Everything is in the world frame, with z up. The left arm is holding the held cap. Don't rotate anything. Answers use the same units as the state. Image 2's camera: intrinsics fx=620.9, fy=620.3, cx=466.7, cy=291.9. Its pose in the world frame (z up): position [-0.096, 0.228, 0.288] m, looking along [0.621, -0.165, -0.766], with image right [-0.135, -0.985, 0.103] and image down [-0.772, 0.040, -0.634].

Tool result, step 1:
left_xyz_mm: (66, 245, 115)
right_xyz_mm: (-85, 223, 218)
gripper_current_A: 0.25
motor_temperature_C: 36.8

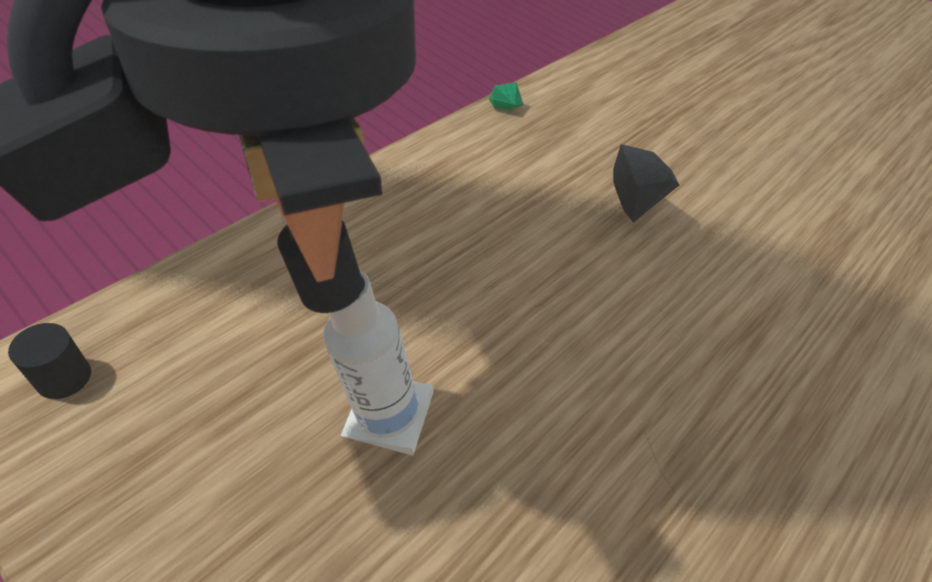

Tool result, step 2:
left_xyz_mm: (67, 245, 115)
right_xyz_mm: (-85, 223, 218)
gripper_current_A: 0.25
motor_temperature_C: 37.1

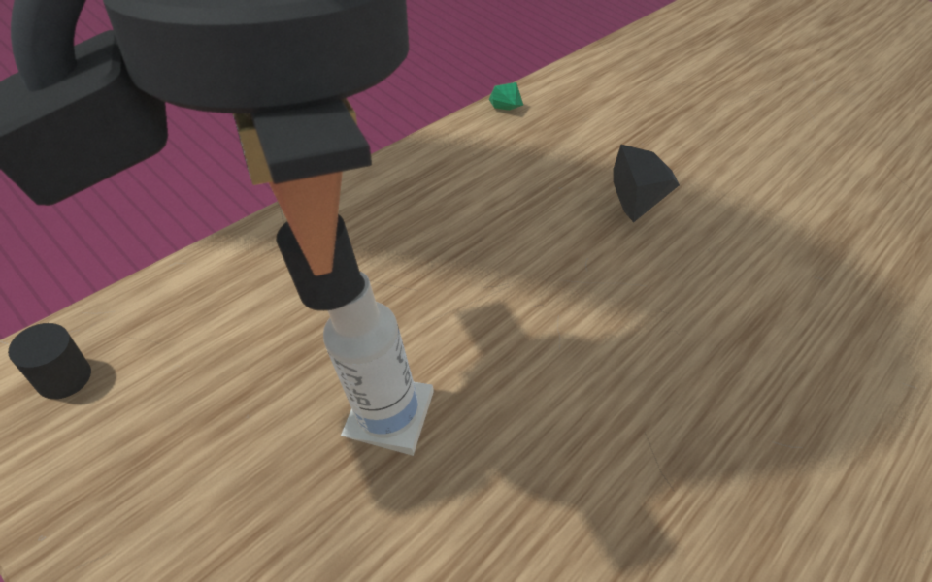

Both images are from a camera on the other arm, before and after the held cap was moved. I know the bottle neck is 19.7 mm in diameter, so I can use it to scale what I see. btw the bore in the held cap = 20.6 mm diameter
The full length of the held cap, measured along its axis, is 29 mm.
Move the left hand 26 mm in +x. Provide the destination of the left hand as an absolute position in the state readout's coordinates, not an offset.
(93, 245, 115)
